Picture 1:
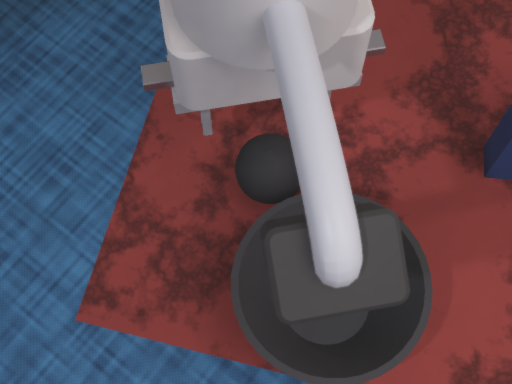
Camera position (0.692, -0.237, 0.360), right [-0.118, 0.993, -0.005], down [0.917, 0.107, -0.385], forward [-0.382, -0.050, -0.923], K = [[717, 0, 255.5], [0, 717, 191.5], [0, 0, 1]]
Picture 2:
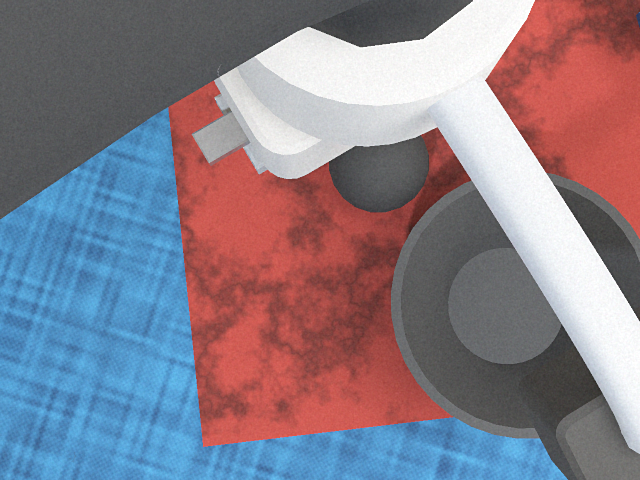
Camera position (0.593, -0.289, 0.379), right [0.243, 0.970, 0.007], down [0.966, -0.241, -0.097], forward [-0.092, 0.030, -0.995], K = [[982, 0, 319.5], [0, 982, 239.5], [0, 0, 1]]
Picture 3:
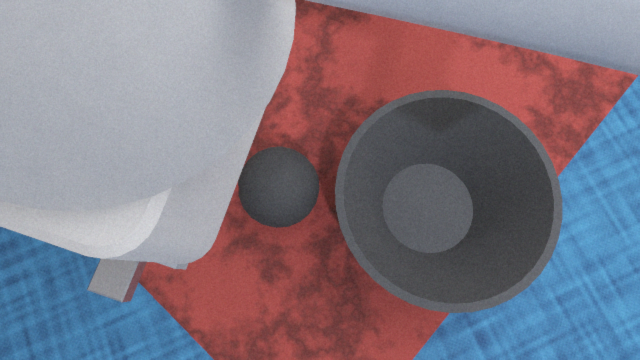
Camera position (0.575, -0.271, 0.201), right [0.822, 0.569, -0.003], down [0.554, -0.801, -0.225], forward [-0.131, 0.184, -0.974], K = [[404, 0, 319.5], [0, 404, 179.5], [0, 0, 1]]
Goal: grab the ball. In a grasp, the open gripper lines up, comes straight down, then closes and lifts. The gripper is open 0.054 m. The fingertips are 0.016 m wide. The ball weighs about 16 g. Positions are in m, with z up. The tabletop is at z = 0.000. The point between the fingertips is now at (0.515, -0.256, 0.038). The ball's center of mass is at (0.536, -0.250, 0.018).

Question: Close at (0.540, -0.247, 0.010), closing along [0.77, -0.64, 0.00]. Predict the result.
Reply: It's held firmly, and lifts cleanly.

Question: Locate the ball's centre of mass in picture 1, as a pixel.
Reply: (270, 168)
